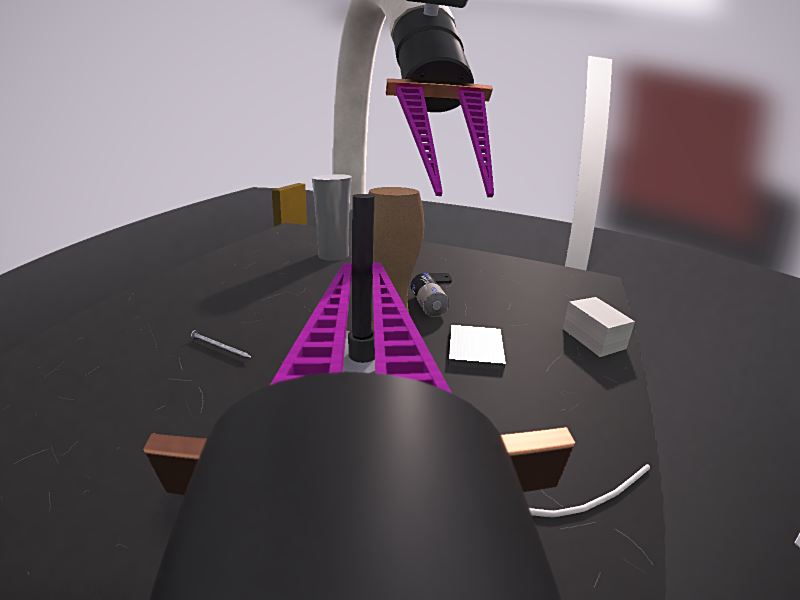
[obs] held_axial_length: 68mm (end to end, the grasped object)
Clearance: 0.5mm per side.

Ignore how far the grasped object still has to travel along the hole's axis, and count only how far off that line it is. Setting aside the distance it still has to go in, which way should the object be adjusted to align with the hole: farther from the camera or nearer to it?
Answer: Farther
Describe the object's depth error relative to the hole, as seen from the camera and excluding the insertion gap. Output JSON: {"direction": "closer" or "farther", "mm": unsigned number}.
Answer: {"direction": "closer", "mm": 7}
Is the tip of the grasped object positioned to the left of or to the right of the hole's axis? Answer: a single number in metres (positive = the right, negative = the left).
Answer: -0.001
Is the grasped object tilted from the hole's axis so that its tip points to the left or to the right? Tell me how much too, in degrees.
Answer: Left, 1°
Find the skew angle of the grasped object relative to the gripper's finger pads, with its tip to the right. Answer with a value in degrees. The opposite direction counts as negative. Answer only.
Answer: -2
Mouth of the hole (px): (362, 333)
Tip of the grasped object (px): (361, 332)
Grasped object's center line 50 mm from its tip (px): (362, 235)
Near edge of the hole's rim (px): (362, 339)
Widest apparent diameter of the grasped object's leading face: 19 px
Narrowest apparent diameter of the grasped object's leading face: 10 px
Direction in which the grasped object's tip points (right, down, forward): [-0.05, 0.90, 0.43]
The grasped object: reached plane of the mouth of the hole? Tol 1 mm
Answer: No
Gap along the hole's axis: 0.005 m
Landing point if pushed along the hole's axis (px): (361, 340)
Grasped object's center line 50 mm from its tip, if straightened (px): (360, 235)
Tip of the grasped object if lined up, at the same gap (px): (362, 325)
